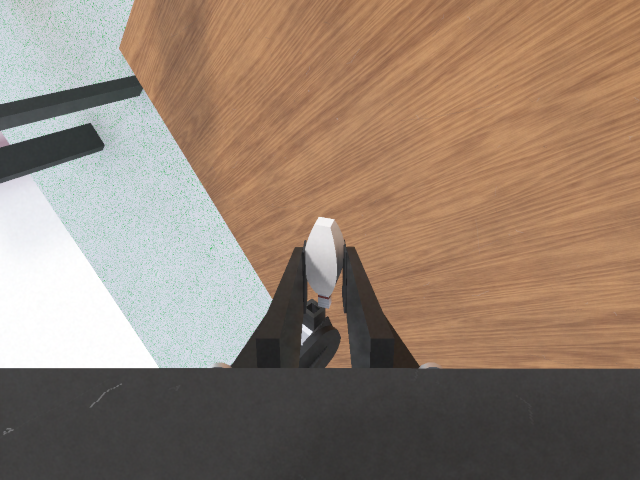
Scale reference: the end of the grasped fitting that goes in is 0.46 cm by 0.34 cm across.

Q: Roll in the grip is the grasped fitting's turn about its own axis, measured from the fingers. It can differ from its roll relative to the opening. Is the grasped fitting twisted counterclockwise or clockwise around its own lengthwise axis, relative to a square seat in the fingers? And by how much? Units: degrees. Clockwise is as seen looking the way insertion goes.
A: Hard to tell from this view: somewhere between 44° clockwise and 14° clockwise. A closer look or another angle would help.
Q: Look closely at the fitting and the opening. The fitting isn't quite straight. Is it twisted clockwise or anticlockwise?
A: anticlockwise
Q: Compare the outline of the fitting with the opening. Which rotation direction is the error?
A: Counterclockwise
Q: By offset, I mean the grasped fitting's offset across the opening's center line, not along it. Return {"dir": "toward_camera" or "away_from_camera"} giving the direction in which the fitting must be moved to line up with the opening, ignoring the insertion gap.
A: {"dir": "away_from_camera"}
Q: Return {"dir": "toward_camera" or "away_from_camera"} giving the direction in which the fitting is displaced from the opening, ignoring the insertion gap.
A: {"dir": "toward_camera"}
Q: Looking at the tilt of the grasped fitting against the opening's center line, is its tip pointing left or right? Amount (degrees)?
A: 0°
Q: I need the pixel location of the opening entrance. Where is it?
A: x=312, y=307
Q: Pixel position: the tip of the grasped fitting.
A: x=324, y=304
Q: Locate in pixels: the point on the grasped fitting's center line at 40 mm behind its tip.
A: x=324, y=224
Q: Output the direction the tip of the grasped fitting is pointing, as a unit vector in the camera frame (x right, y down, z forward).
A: [0.01, 0.79, 0.61]
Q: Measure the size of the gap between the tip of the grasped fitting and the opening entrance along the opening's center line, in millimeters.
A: 4.6 mm
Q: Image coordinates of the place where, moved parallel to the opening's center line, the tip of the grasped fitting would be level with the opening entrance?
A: x=324, y=312
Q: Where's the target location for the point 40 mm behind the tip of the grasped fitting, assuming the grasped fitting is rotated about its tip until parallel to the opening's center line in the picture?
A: x=324, y=224
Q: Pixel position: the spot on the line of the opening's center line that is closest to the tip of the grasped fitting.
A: x=312, y=300
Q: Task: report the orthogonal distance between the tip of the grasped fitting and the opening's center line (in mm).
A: 5.7 mm
